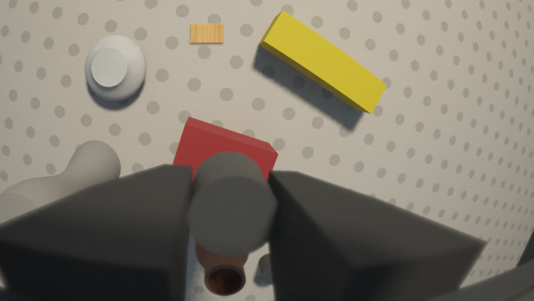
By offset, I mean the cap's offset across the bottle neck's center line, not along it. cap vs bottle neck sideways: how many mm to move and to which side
4.6 mm, left

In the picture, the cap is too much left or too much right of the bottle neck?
Too much right

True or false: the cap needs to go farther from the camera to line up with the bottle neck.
True
